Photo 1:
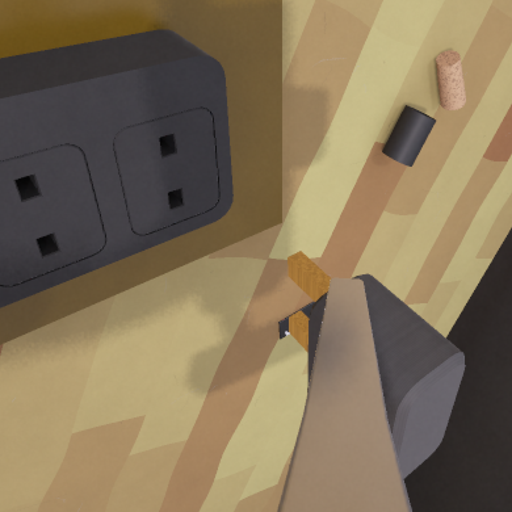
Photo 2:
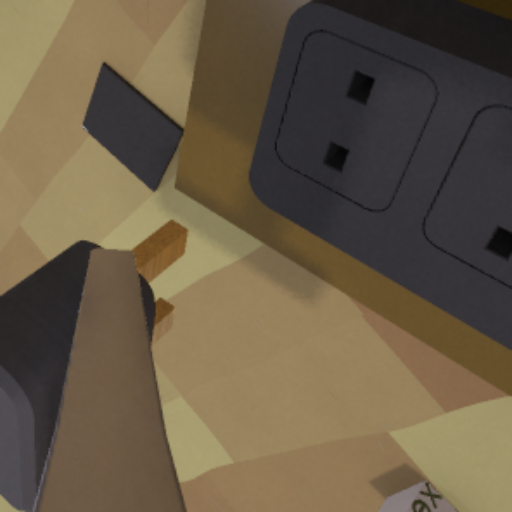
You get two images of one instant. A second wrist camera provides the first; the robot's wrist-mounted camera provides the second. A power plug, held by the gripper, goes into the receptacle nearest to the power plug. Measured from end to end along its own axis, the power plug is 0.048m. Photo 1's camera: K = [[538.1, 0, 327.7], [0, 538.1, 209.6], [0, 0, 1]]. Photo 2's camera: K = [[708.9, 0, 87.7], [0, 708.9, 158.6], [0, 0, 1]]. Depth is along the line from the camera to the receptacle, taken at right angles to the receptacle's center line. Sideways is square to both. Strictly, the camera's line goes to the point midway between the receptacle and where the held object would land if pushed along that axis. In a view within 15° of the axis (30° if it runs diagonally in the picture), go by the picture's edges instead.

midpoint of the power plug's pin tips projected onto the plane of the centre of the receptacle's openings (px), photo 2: (345, 129)
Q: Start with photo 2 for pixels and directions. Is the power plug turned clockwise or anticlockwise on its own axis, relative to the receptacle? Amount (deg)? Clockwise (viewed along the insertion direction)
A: anticlockwise, 1°
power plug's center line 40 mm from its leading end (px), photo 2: (22, 401)
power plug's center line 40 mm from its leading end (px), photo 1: (401, 401)
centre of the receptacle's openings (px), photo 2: (347, 123)
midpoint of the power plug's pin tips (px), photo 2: (173, 275)
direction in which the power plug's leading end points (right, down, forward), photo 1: [-0.63, -0.50, 0.60]
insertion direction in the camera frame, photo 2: [0.69, -0.43, 0.58]
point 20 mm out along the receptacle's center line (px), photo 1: (200, 202)
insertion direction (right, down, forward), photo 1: [-0.62, -0.50, 0.60]
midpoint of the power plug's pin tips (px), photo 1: (293, 292)
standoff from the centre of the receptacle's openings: 71 mm
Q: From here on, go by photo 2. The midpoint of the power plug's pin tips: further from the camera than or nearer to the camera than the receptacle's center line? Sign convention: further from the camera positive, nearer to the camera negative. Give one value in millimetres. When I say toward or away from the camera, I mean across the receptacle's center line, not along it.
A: 2
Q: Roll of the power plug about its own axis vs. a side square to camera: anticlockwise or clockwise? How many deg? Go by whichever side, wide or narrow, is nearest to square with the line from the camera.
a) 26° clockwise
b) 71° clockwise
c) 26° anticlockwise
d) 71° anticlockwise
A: c
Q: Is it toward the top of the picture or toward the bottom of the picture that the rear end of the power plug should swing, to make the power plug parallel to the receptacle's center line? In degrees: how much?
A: 0°
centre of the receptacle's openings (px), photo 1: (172, 173)
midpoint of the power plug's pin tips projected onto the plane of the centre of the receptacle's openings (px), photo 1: (172, 169)
